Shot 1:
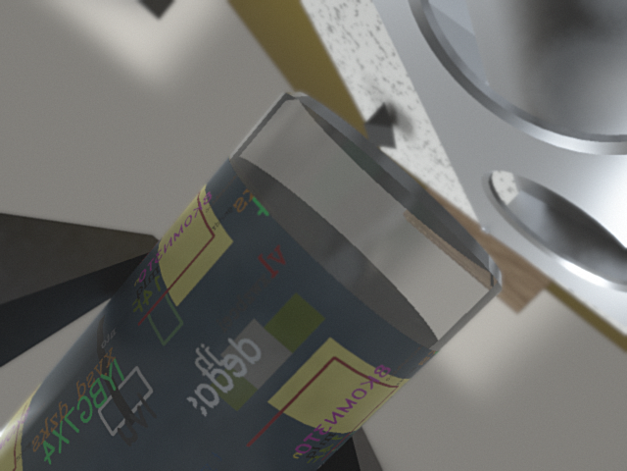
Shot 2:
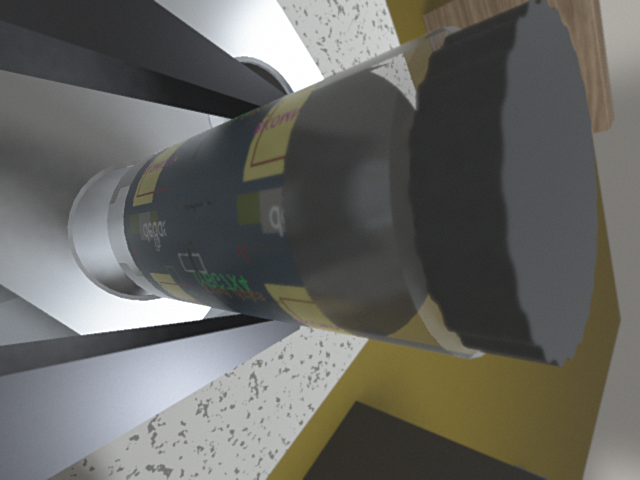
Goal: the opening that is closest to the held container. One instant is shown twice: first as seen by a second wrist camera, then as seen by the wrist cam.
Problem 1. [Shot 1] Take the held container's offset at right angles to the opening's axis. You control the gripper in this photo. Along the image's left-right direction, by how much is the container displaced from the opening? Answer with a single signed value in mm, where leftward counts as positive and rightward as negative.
-1.4 mm
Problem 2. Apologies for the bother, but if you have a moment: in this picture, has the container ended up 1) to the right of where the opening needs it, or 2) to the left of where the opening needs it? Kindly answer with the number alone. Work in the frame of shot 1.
1
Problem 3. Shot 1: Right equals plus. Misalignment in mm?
1.4 mm
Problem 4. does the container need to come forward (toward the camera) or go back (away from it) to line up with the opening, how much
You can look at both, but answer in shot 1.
forward, 1.4 mm
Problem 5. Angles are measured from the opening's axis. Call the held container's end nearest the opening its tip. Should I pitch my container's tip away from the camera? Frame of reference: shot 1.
Yes.
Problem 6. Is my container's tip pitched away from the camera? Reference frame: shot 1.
No.
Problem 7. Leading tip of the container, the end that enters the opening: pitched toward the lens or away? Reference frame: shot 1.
Toward the lens
